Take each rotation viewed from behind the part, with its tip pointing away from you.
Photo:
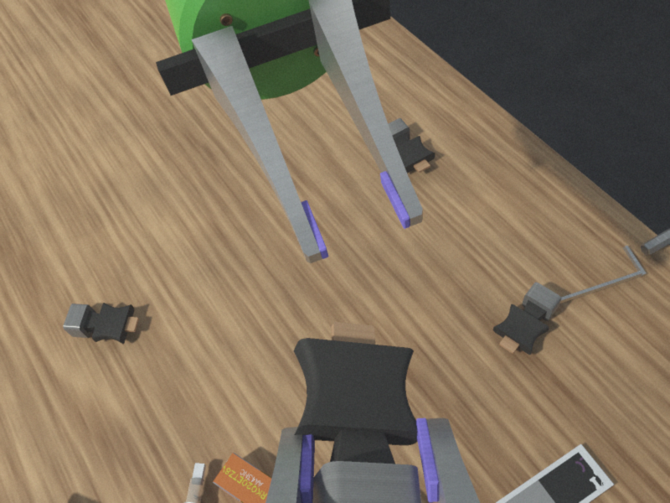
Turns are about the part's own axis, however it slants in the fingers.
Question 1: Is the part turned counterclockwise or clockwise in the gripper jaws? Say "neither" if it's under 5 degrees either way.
clockwise
